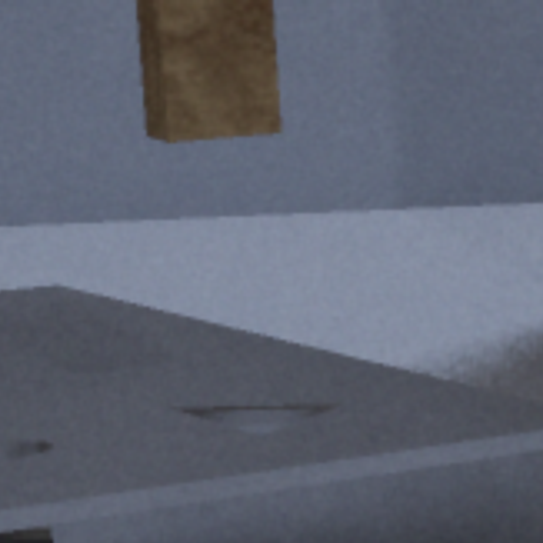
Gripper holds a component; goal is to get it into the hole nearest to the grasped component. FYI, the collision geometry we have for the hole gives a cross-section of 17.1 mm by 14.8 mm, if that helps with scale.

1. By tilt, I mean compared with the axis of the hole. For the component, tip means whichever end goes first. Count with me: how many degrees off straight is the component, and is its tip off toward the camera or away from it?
2 degrees, toward the camera.
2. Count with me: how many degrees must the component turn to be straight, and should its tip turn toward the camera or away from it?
2 degrees, away from the camera.
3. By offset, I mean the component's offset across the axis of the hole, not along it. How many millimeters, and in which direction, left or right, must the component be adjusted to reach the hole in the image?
4.9 mm, right
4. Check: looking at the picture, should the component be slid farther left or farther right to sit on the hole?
Farther right
